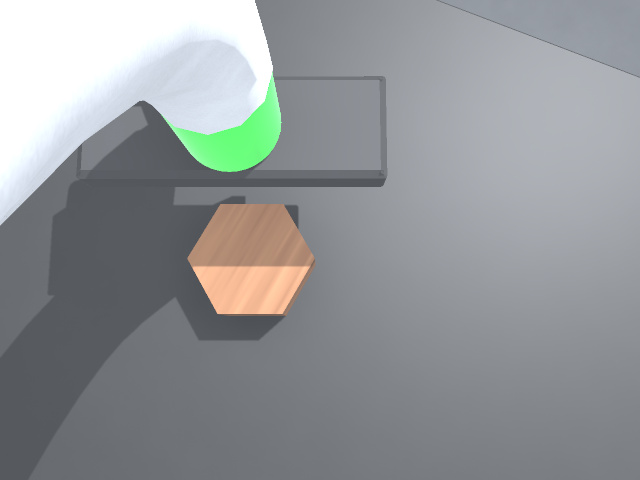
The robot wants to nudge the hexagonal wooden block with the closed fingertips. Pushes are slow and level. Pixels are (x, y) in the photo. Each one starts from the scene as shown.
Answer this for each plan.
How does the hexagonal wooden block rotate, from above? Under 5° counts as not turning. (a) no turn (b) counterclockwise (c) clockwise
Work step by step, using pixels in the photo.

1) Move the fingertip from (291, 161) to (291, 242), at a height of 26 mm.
Center of mass: (254, 262)
Looking along the push, its line passes 25 mm left of the center of mass.
Pushing on the left turns it clockwise.
Answer: c

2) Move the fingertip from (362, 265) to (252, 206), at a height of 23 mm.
Center of mass: (254, 262)
Looking along the push, its line passes 33 mm right of the center of mass.
Pushing on the right turns it counterclockwise.
Answer: b

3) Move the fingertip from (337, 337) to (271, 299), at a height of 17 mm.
Center of mass: (254, 262)
Looking along the push, its line passes 16 mm left of the center of mass.
Pushing on the left turns it clockwise.
Answer: c

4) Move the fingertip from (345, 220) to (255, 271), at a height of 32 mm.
Center of mass: (254, 262)
Looking along the push, its line passes 8 mm left of the center of mass.
Pushing on the left turns it clockwise.
Answer: c

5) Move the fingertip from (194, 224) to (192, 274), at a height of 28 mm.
Center of mass: (254, 262)
Looking along the push, its line passes 41 mm right of the center of mass.
Pushing on the right turns it counterclockwise.
Answer: b
